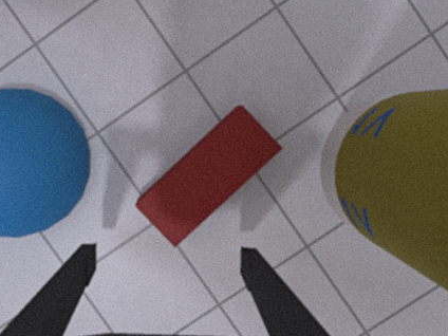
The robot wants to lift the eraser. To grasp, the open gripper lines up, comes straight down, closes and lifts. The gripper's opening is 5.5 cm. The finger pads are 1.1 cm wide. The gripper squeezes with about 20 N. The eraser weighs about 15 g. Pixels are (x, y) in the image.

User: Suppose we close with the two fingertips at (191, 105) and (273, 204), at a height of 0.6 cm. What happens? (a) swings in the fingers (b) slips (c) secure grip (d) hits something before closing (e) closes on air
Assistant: c
